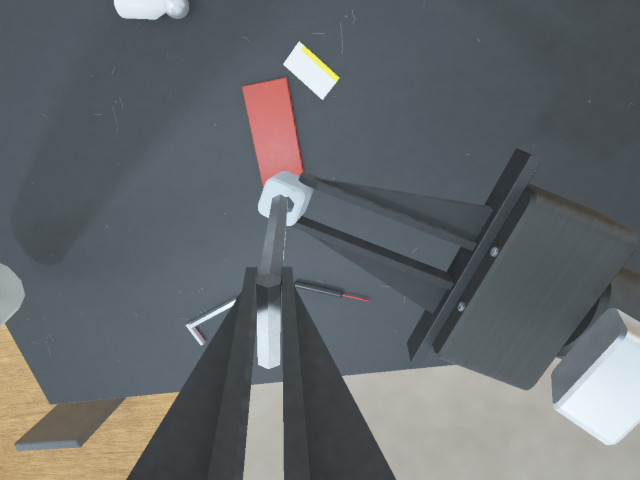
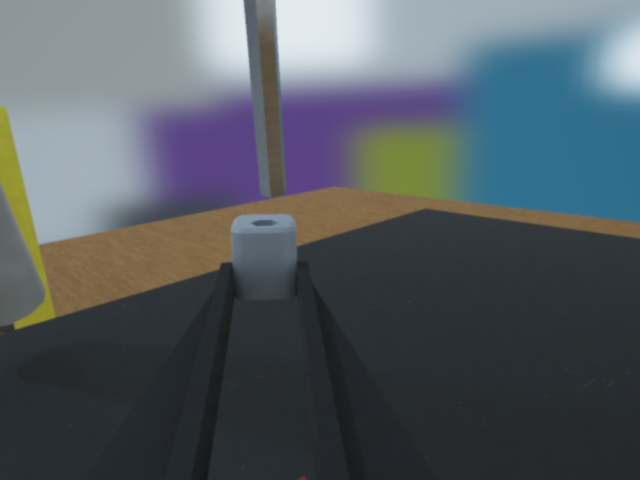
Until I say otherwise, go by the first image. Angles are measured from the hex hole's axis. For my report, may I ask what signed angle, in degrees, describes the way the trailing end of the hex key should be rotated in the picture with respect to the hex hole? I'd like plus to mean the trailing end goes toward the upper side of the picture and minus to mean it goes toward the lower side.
+7°
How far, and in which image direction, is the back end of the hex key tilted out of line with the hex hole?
13° to the right
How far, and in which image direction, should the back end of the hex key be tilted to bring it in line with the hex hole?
13° to the left
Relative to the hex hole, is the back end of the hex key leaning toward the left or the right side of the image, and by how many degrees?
Toward the right side, 13 degrees
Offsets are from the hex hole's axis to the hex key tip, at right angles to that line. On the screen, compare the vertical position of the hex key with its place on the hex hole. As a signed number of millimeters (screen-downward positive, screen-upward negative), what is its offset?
-3.5 mm
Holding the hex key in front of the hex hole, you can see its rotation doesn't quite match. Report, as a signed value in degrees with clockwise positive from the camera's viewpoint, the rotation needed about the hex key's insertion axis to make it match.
+18 degrees
